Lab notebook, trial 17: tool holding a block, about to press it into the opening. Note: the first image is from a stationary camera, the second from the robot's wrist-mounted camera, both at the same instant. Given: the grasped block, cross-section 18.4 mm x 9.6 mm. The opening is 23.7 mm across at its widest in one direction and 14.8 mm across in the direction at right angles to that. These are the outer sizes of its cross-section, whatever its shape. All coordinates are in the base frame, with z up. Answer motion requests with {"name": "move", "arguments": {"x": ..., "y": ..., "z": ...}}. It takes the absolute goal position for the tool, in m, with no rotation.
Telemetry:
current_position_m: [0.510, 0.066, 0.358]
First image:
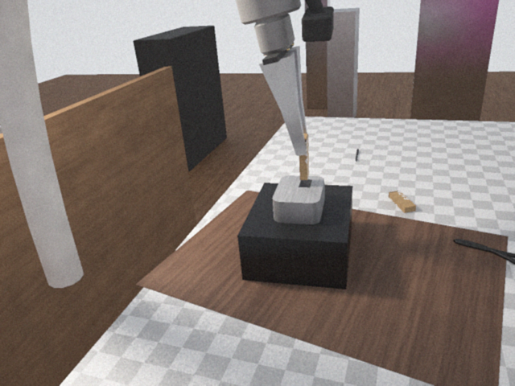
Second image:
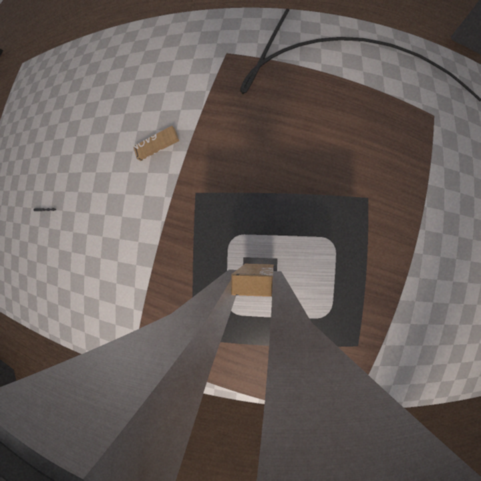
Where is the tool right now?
[0.510, 0.066, 0.358]
